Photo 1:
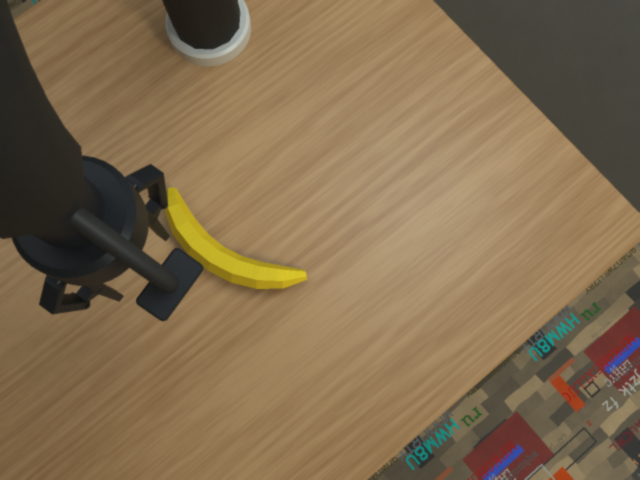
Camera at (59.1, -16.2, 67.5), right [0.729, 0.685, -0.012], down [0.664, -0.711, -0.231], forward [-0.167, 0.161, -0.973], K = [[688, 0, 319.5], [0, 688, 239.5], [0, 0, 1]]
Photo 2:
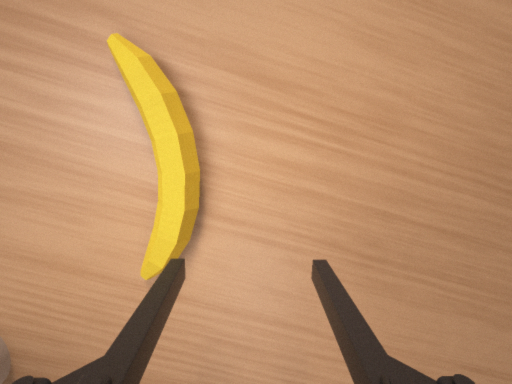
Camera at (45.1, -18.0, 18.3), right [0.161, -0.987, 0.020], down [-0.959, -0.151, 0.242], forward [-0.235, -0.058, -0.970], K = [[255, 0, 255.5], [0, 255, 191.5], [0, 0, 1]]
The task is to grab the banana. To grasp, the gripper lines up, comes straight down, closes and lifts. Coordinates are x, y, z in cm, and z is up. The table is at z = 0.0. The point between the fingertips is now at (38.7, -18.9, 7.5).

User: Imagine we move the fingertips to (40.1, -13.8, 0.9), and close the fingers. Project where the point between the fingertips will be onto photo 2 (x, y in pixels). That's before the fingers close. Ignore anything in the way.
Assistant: (181, 191)

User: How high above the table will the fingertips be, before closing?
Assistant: 0.9 cm

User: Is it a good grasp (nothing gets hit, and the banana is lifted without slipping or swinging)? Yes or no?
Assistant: Yes
